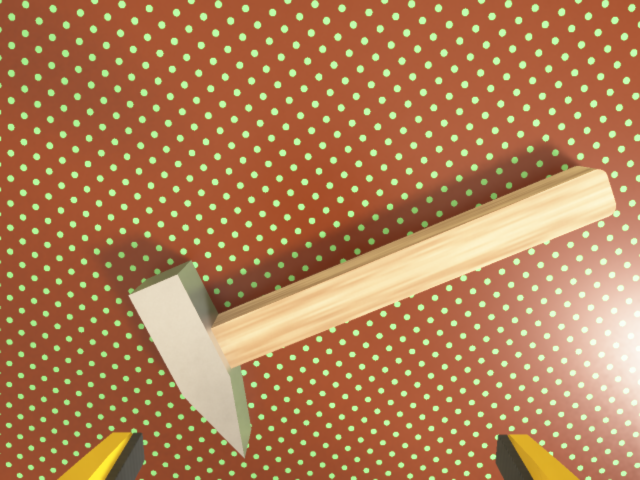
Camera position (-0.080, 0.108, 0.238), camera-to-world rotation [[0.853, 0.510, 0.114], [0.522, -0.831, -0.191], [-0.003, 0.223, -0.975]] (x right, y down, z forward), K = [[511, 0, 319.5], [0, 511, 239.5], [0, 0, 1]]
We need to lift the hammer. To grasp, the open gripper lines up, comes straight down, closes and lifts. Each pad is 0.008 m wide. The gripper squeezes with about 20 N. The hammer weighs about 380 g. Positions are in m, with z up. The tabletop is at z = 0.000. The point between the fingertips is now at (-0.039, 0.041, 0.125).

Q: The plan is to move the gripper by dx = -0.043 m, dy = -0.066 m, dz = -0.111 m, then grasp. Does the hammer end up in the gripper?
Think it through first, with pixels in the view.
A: Open fingertips: (79, 365) and (264, 365)
Their height above the table: 0.014 m
Way in: clear.
The fingers overlap it by 0.010 m from their tips.
Width at the pads: 0.025 m
Once gripped, the pads press on it about 10° from head-on.
Weight: about 380 g
Center of mass: (221, 337), 0.014 m horizontally from the middle of where it's gripped
The pads can hold that.
Answer: Yes.
